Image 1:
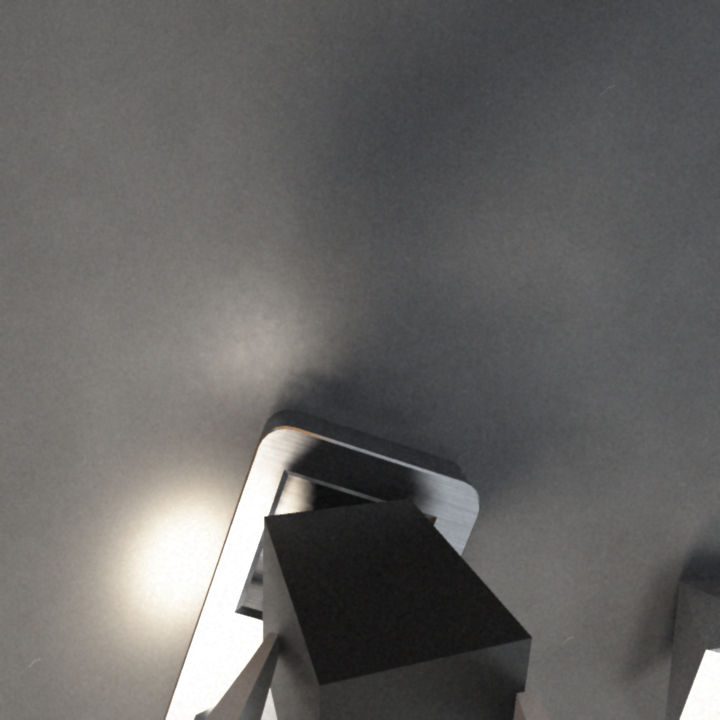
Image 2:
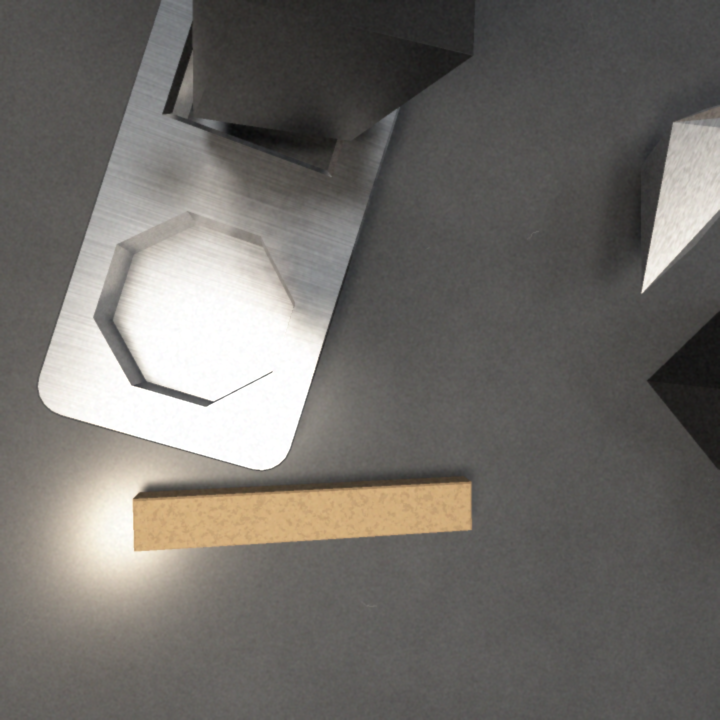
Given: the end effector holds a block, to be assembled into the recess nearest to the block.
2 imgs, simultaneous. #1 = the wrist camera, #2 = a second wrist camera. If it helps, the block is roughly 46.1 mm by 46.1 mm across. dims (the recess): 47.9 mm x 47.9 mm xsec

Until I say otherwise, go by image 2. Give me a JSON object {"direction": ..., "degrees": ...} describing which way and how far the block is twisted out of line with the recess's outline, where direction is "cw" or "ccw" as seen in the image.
{"direction": "ccw", "degrees": 18}
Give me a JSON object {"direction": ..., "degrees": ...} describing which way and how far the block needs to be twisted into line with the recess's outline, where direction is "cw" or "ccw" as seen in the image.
{"direction": "cw", "degrees": 18}
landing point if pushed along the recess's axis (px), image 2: [277, 59]
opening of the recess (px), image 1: [335, 565]
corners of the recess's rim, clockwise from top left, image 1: [288, 476], [429, 520], [378, 647], [241, 609]
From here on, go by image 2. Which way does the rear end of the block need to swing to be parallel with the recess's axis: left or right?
left
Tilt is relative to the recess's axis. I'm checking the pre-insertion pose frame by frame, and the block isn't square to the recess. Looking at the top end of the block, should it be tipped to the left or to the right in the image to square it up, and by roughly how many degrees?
To the left, about 15°
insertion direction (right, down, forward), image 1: [-0.06, -0.17, 0.98]
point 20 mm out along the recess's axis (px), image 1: [336, 602]
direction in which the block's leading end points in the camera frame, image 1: [-0.32, -0.23, 0.92]
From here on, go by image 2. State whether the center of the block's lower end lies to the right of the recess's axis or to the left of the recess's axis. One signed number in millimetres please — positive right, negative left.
0.4
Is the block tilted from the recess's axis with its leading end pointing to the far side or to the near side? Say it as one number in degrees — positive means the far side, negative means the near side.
4
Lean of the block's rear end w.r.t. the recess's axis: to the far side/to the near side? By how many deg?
4° to the near side
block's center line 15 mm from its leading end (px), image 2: [292, 21]
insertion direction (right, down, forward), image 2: [-0.14, -0.03, 0.99]
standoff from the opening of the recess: 7.6 mm
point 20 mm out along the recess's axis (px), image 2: [275, 25]
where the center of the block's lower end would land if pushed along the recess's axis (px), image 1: [336, 561]
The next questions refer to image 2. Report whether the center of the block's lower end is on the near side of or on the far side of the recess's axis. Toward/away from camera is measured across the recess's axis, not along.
far side
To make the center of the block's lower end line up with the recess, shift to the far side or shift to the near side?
near side
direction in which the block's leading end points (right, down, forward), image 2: [-0.40, -0.09, 0.91]
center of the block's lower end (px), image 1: [337, 574]
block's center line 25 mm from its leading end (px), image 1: [363, 628]
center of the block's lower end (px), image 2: [276, 45]
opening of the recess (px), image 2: [275, 63]
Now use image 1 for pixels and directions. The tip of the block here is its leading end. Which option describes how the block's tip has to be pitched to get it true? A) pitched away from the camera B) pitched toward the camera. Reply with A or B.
A
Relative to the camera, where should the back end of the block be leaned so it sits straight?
Toward the camera
